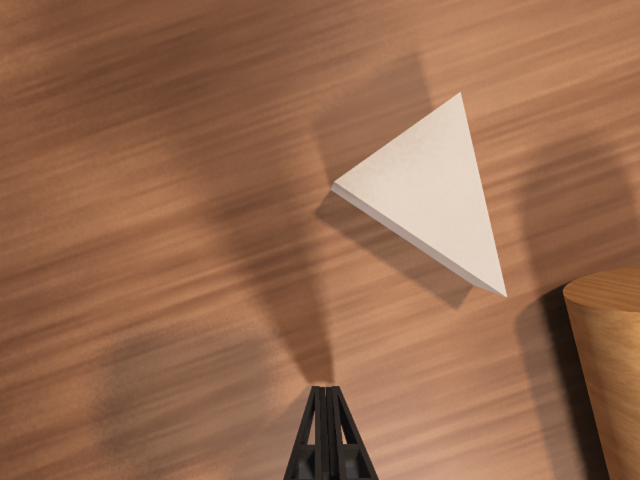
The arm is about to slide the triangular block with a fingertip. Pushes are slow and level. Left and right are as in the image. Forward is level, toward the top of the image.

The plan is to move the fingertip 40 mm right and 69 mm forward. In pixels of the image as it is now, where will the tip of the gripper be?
(445, 191)

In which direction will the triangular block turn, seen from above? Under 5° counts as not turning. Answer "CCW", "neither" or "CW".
CCW

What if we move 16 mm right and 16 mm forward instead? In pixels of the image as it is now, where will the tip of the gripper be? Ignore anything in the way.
(372, 348)

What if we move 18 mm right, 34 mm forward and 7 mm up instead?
(383, 301)
